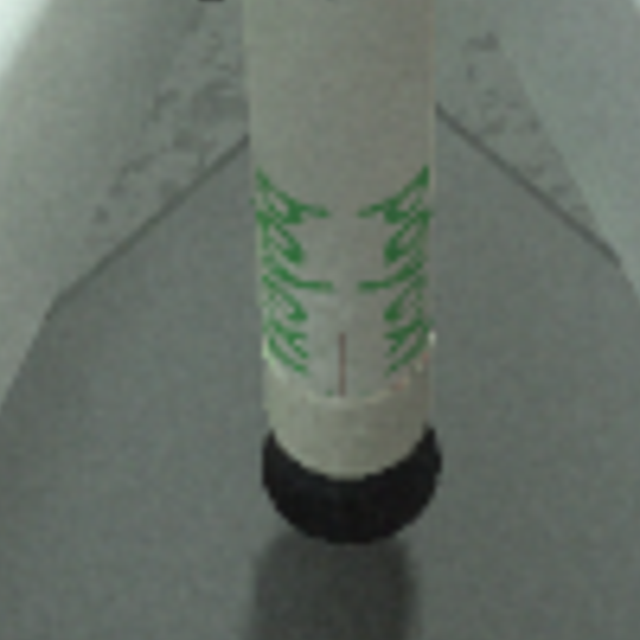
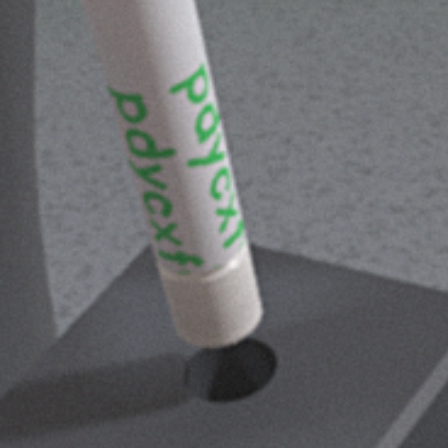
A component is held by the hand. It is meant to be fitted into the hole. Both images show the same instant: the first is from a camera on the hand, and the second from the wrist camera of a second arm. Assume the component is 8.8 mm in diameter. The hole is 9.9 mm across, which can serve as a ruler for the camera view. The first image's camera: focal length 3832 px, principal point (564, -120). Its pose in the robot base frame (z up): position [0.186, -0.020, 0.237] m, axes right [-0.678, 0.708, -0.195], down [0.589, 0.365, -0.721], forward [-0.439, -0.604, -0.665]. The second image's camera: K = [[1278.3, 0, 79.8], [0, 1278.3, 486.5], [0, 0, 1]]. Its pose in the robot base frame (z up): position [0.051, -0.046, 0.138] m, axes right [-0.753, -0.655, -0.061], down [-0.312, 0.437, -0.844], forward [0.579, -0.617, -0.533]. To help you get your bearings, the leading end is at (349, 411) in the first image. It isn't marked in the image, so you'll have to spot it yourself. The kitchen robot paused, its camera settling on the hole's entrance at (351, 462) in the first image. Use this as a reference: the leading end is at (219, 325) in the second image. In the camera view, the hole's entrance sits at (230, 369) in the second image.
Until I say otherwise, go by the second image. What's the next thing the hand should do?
It's lined up and straight, so guide it straight in.
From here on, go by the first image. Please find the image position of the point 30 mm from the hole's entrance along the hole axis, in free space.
(347, 189)
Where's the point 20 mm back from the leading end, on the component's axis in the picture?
(344, 227)
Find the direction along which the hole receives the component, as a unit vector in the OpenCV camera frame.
[-0.04, 0.57, 0.82]
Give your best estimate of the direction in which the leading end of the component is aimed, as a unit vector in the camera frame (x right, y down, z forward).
[-0.04, 0.57, 0.82]
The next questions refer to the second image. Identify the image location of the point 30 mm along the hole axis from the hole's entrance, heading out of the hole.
(167, 121)
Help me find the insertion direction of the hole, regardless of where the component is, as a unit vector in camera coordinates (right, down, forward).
[0.27, 0.66, 0.70]
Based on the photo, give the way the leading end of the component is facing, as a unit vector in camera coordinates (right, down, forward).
[0.27, 0.66, 0.70]
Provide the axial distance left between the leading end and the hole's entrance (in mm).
6.0
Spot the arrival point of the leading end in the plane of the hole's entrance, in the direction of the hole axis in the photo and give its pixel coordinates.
(230, 368)
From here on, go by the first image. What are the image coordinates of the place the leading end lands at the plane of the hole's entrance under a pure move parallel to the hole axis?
(349, 460)
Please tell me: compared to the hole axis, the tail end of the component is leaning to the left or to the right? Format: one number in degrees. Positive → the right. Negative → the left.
0
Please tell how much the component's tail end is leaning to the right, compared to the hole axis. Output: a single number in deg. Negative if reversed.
0
